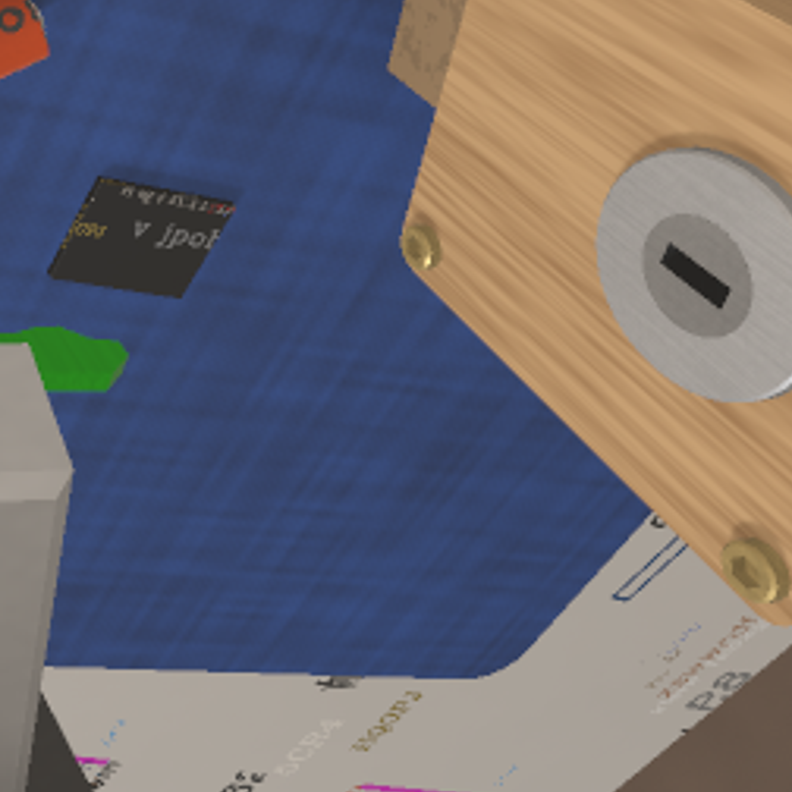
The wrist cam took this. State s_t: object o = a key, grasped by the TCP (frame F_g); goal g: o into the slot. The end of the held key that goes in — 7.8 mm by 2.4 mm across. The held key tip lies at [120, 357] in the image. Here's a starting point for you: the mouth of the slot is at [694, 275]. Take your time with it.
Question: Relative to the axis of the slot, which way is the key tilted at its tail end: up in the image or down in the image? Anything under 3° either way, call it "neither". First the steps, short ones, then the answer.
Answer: Tip at [120, 357]
10 mm back along its center line: [31, 357]
If it were straight, that would be at [27, 373]
The difference has a component of 14.7 px up in the image
At about 10.01 px/mm, that's 14.7 / 10.01 = 1.5 mm
Its tail end leans asin(1.5 / 10) = 9° that way, so its tip points down in the image
Final answer: Up
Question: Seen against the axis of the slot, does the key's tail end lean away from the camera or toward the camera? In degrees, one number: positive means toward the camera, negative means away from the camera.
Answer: 10
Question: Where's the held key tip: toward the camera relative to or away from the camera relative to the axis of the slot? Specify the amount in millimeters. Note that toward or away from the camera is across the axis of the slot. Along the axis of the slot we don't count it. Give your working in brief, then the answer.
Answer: Tip at [120, 357], slot at [694, 275]
Gap along the axis ≈ 66.2 mm
Pushed straight in, it lands at [702, 256]
Its miss has a component of 13.0 px toward the camera
Scale that way ≈ 7.57 px/mm
Offset = 13.0 / 7.57 = 1.7 mm
Final answer: Toward, 1.7 mm
